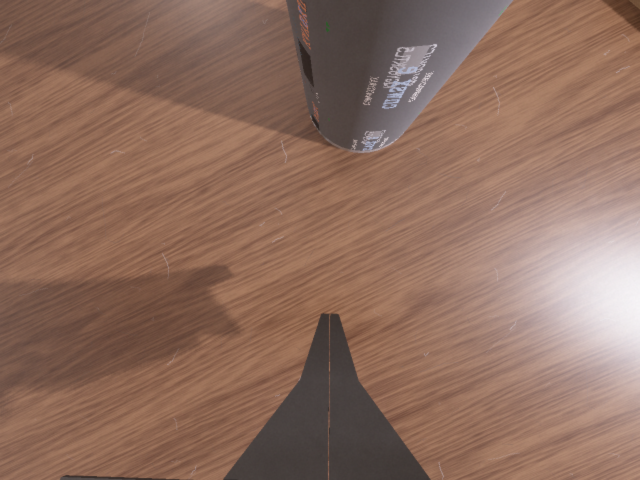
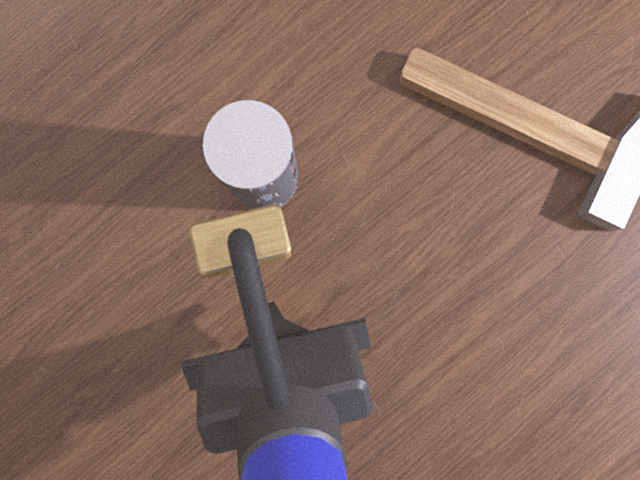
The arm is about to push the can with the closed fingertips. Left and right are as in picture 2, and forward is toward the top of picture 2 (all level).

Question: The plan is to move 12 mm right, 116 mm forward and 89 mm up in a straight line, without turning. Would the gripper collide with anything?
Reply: Yes
